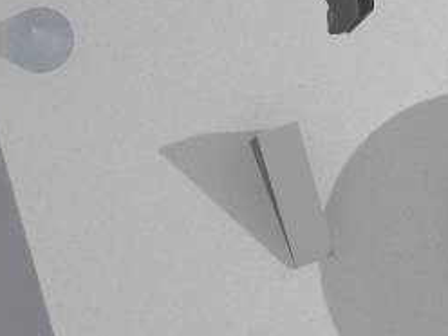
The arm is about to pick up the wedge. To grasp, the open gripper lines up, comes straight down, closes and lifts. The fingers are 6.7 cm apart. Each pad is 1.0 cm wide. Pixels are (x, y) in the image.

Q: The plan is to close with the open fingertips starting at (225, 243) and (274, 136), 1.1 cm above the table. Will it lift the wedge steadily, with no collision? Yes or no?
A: No
